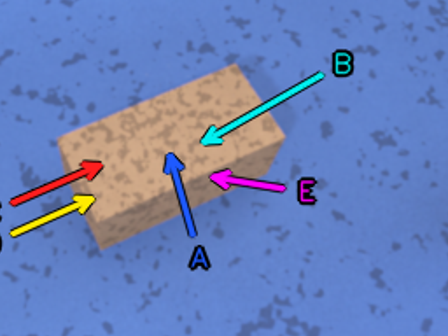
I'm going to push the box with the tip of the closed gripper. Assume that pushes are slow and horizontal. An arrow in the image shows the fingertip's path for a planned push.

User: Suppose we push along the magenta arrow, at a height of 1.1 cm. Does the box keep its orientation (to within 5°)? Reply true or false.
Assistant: false
